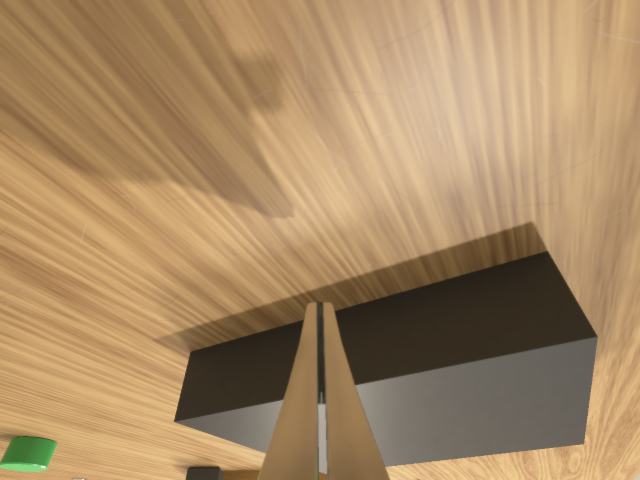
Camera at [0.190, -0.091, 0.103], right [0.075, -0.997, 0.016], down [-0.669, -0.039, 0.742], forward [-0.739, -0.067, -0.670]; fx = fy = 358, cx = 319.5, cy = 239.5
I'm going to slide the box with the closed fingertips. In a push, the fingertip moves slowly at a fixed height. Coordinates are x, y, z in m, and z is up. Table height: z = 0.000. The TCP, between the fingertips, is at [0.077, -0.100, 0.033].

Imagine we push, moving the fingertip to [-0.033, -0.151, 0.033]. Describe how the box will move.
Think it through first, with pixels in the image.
The push goes from [319, 306] to [390, 406].
In the image, it goes mostly down.
The center of mass is at [398, 400]. Projected to the push's height, it's at [401, 420].
The push's line passes through the center of mass.
Pushing down, through the center of mass, slides it with almost no turn.
Answer: It slides along with almost no turn.

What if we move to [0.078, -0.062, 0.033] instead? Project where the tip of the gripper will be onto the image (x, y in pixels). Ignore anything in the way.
[214, 302]
